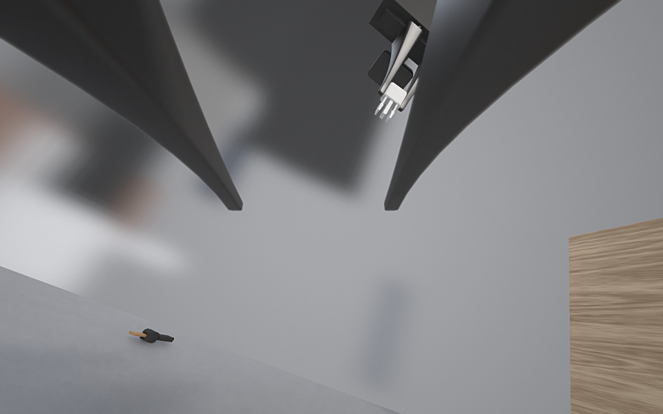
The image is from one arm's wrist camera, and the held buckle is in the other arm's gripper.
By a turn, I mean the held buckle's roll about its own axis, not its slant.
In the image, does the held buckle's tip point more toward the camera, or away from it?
Toward
